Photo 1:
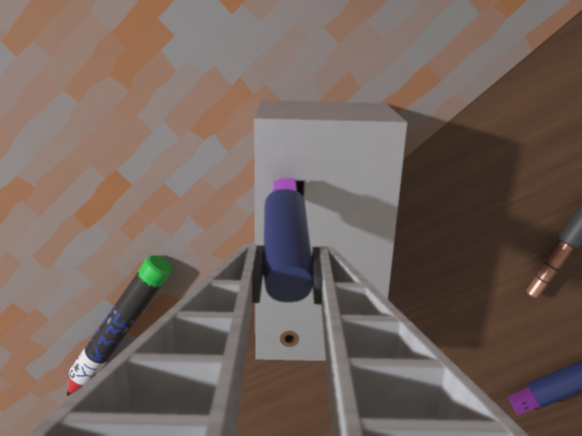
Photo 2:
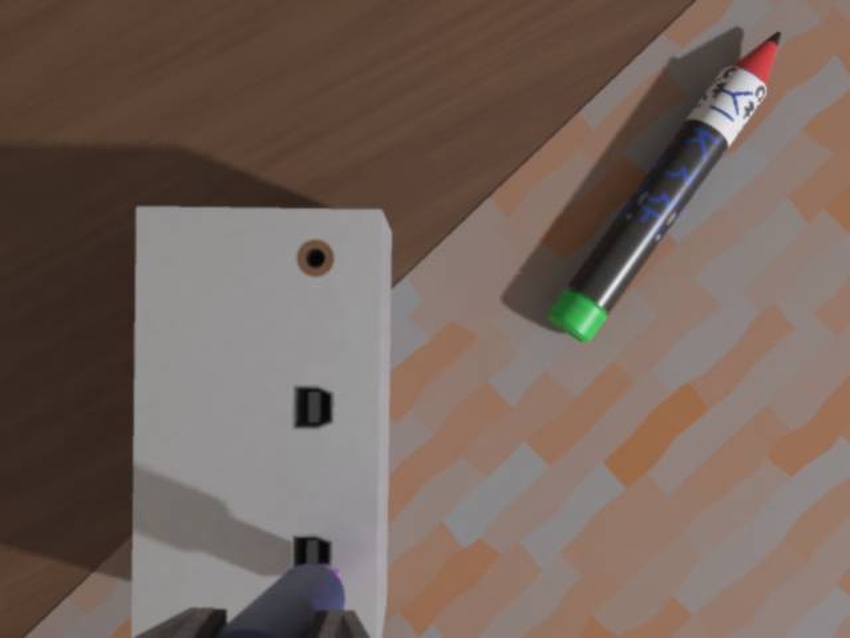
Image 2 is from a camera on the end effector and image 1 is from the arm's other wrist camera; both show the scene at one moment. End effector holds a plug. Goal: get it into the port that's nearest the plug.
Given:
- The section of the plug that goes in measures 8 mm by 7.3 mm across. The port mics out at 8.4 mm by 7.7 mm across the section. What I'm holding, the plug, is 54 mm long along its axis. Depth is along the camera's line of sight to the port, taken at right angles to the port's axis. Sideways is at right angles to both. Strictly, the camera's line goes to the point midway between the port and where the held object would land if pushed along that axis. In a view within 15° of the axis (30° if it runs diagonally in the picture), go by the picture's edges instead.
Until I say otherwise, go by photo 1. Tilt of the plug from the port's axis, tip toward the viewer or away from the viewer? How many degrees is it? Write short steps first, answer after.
If it were straight, the plug would be seen about 18° from end-on
It's seen about 27° from end-on
Its tail end leans 27 - 18 = 9° away from the viewer, so its tip points toward the viewer
Answer: 9° toward

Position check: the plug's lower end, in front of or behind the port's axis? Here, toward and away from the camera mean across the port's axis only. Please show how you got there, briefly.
Photo 1: tip at [283, 188], port at [293, 191]
Photo 2: tip at [322, 584], port at [311, 556]
Let g be the gap along the axis, d the offset away from photo 1's camera, and s the offset to the right in photo 1
s ≈ -3.3 mm
In photo 1 it looks -1.2 mm out along the axis: 0.32 g + 0.95 d + 0.03 s = -1.2
In photo 2 it looks 3.8 mm out along the axis: 0.35 g - 0.85 d + 0.39 s = 3.8
Solving: g = 6.4 mm, d = -3.3 mm
Answer: in front

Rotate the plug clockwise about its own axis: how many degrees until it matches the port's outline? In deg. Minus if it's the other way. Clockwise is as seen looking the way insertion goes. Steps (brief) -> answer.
Across its tip, its midline runs from [273, 188] to [294, 188]
Matched to the port, that would run from [273, 188] to [294, 188]
So it's rolled about 0°
Answer: 0

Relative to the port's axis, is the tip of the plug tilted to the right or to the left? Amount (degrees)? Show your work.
Tip at [283, 188]
50 mm back along its center line: [288, 276]
If it were straight, that would be at [280, 251]
The difference has a component of 8.6 px to the right
At about 3.93 px/mm, that's 8.6 / 3.93 = 2.2 mm
Its tail end leans asin(2.2 / 50) = 3° that way, so its tip points to the left
Answer: 3° left
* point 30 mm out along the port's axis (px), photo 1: [293, 223]
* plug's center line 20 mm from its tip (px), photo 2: [301, 609]
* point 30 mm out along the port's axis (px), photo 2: [283, 615]
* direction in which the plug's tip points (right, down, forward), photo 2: [0.05, 0.14, 0.99]
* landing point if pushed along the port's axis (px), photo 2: [327, 572]
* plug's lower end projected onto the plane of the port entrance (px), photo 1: [284, 182]

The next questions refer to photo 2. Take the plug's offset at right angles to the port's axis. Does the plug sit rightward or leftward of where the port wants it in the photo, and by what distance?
Rightward, 4.4 mm

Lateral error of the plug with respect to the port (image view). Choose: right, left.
Right
